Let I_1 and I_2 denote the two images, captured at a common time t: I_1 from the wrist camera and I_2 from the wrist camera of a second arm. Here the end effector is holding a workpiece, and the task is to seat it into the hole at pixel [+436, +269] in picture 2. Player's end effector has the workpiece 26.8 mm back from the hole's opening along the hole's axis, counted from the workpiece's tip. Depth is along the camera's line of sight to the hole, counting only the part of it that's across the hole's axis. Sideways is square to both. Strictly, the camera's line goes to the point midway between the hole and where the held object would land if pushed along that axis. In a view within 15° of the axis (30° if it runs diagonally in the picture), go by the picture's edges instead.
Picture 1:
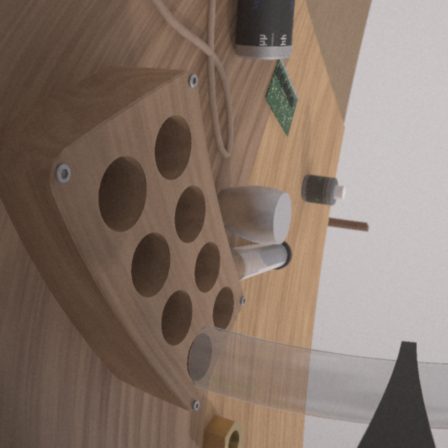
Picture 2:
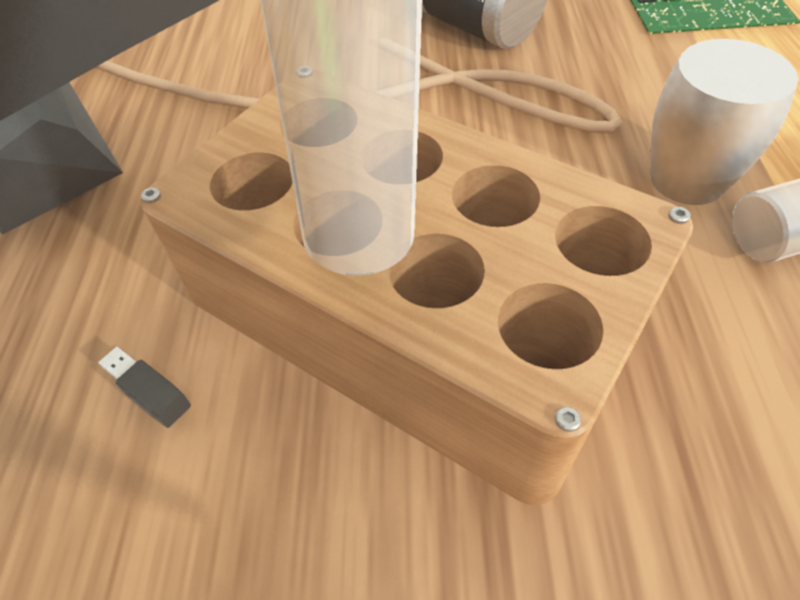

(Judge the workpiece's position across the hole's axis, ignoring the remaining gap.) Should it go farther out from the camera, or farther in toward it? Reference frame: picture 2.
Farther out from the camera, 10 mm.
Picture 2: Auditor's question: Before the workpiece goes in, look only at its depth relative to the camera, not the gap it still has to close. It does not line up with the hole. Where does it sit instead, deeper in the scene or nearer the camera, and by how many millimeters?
Nearer the camera, 10 mm
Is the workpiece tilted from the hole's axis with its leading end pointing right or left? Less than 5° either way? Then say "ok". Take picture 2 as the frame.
ok
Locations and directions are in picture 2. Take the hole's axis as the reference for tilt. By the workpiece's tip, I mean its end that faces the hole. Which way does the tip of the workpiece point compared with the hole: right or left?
Left
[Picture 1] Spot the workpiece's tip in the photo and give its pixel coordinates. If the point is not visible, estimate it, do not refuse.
(202, 356)
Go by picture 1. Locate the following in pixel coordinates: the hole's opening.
(177, 318)
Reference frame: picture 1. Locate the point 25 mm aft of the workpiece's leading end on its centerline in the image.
(259, 371)
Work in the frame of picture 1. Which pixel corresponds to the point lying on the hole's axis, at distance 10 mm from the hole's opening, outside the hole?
(195, 323)
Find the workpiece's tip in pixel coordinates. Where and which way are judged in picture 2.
(358, 235)
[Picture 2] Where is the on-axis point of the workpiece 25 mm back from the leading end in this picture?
(352, 153)
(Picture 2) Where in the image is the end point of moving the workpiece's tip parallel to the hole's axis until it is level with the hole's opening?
(367, 300)
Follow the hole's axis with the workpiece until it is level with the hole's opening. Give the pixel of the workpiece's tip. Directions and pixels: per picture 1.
(151, 336)
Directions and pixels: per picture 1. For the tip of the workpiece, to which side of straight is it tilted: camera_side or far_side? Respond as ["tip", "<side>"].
["tip", "camera_side"]
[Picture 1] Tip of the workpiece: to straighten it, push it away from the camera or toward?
Away
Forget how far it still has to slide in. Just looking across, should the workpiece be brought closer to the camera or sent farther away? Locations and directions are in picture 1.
farther away
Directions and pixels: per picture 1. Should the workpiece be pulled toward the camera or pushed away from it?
pushed
